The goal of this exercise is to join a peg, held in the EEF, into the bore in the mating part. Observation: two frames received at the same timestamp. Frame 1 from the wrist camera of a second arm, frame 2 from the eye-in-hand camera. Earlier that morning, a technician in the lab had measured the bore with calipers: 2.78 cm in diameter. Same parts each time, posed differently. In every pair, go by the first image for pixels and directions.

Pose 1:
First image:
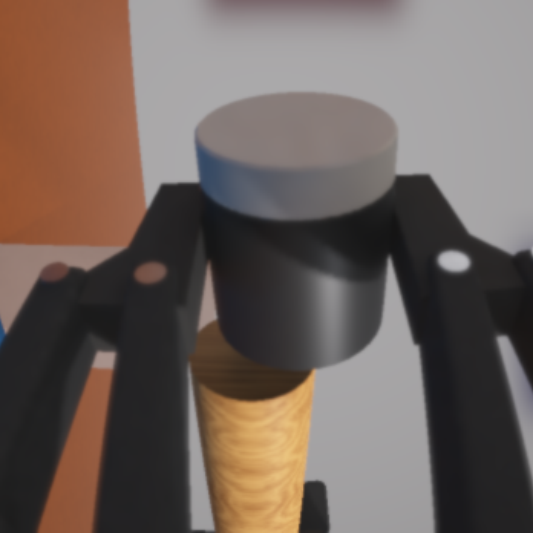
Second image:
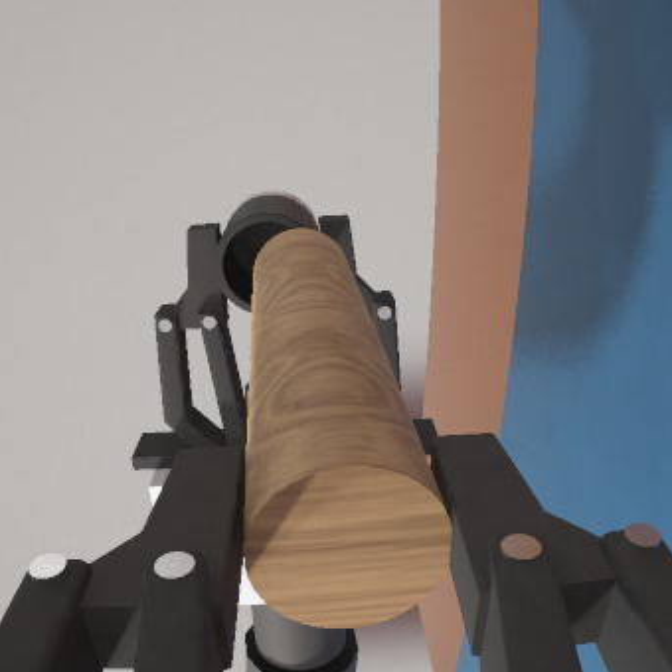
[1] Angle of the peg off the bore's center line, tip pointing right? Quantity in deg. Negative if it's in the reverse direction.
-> 3
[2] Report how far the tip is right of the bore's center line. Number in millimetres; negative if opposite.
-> -10.2
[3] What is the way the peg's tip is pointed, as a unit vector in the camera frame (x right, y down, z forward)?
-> [0.01, -0.90, -0.44]
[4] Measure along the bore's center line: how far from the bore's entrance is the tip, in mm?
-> 12.0 mm

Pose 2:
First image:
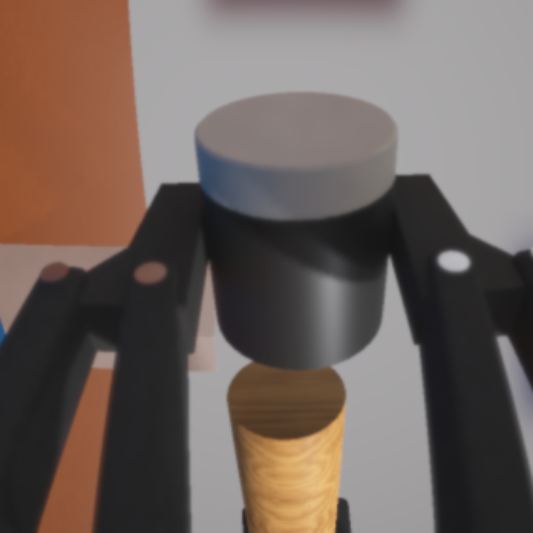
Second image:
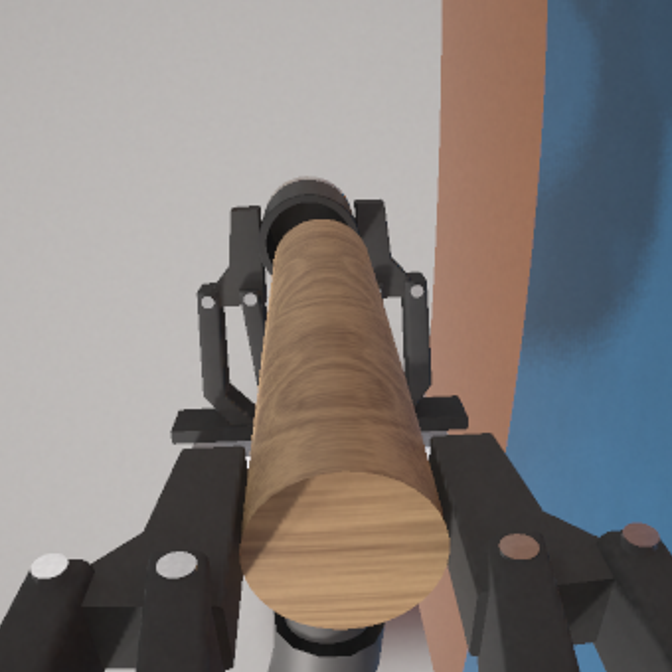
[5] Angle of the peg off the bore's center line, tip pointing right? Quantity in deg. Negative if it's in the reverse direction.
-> 0
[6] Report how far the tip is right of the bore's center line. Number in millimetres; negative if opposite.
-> -3.3
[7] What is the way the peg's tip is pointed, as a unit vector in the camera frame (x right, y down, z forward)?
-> [-0.04, -0.91, -0.41]
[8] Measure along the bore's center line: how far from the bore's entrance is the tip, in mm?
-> 26.0 mm

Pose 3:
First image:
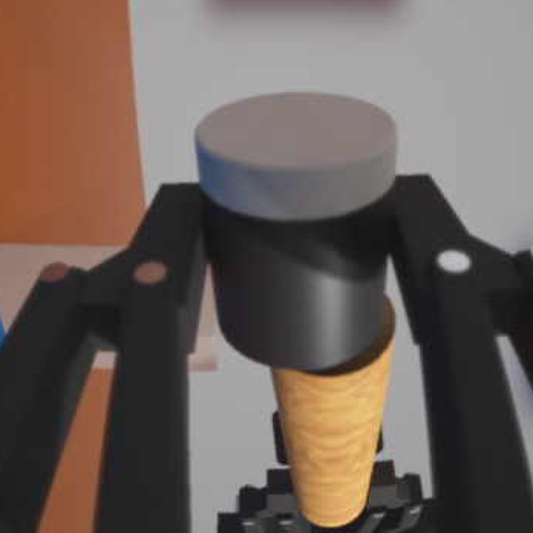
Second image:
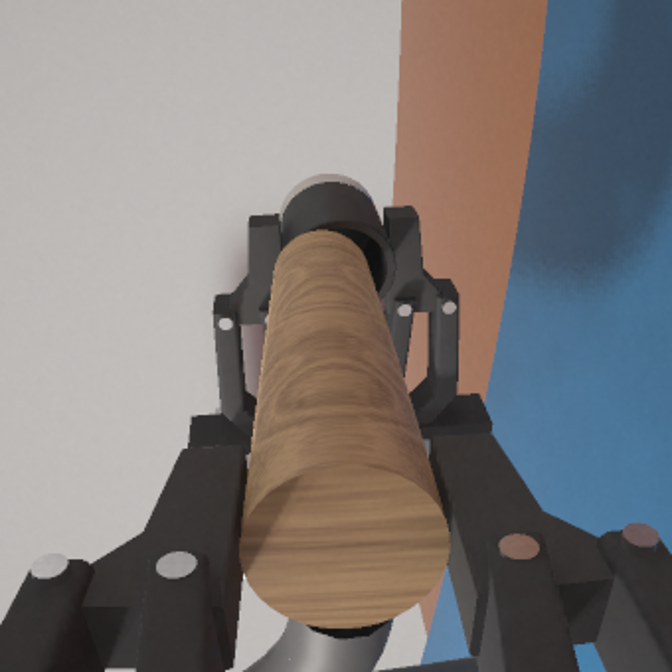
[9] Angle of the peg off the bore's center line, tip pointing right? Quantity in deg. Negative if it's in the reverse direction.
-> -2
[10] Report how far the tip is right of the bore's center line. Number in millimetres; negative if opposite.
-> 5.9
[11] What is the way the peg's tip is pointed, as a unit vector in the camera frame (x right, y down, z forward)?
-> [-0.09, -0.79, -0.61]
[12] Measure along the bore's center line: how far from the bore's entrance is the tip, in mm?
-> 3.0 mm

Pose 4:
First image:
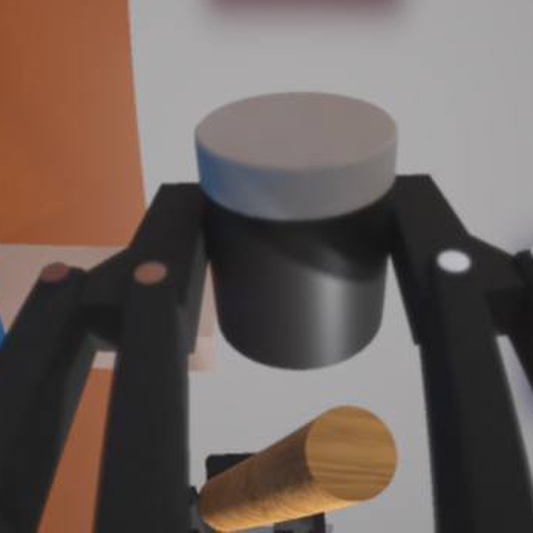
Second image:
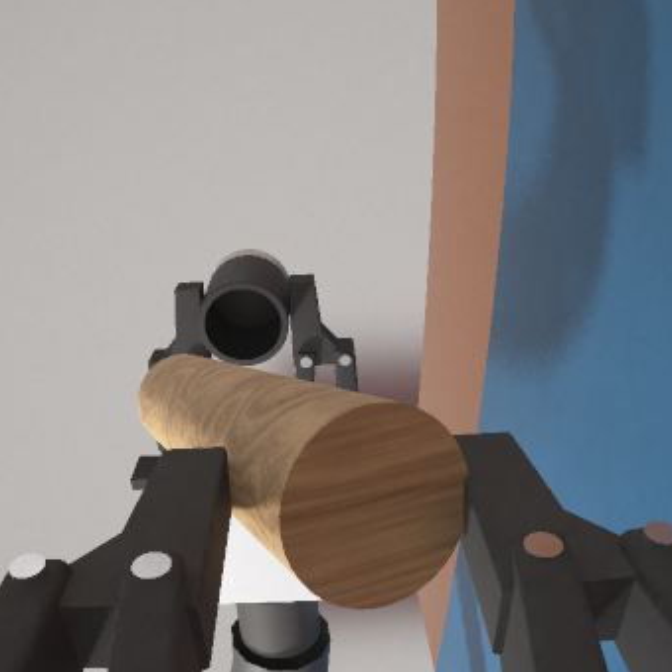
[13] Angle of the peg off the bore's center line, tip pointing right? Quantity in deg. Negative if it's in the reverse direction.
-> 25
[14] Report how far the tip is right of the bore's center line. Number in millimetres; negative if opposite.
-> 13.7
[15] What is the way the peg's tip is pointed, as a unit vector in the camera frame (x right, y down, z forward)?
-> [0.34, -0.64, -0.69]
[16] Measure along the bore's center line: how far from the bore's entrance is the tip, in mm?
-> 52.4 mm

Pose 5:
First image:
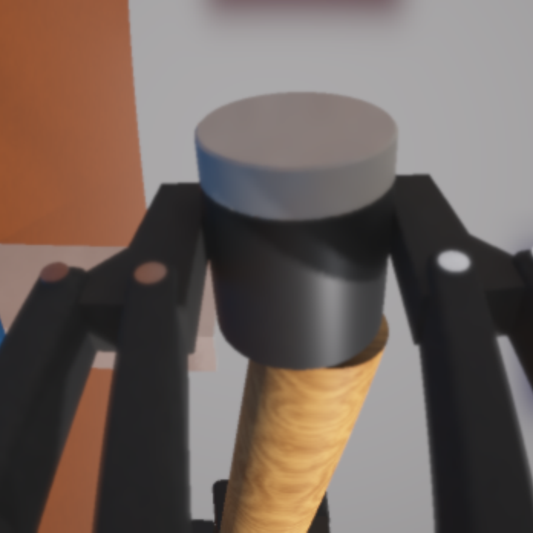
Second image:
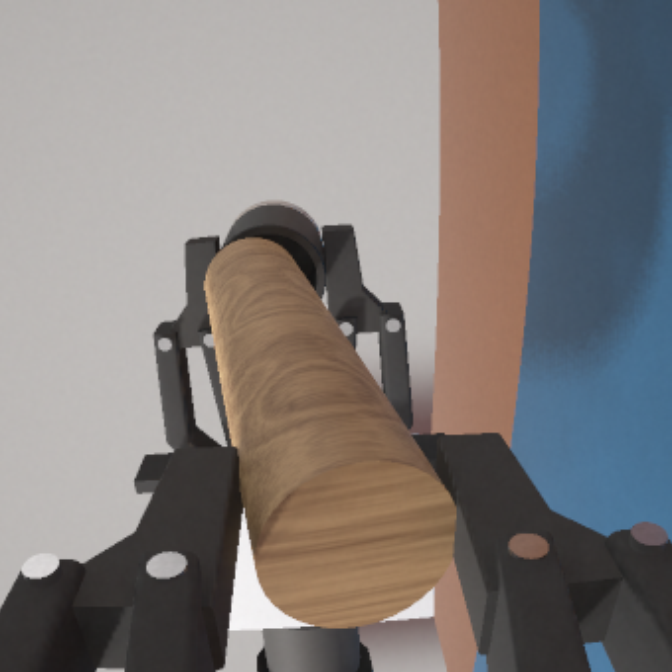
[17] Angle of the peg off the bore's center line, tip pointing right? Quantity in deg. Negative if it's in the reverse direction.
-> 10
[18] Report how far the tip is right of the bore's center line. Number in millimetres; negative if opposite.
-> 4.8
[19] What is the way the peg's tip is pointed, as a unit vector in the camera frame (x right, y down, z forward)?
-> [0.14, -0.89, -0.44]
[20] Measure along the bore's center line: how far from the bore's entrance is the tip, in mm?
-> 2.6 mm

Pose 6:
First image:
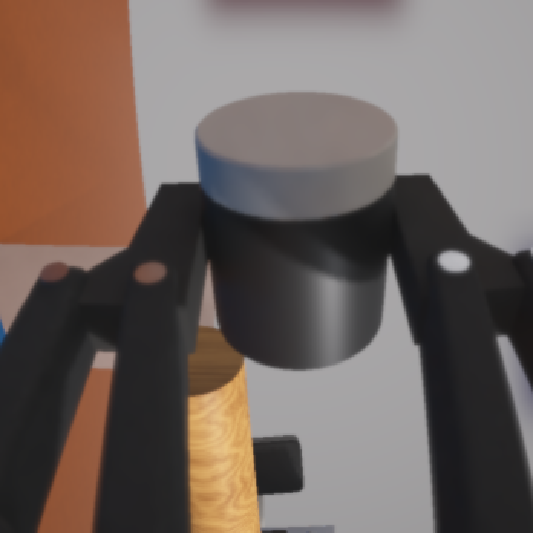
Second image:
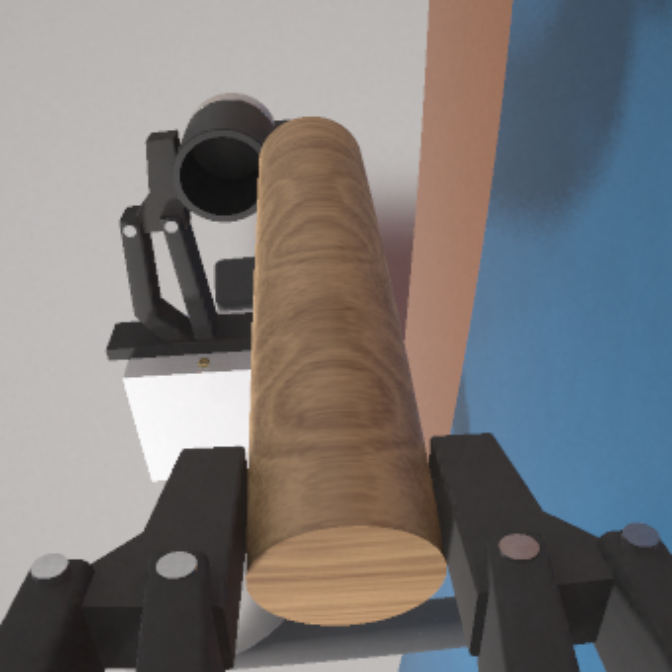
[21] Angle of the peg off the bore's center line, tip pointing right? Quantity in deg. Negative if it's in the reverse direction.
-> 1
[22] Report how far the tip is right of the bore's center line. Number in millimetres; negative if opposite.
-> -25.5
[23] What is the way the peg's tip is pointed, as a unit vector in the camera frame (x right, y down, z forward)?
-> [-0.03, -0.92, -0.38]
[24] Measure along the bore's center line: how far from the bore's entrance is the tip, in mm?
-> 29.2 mm
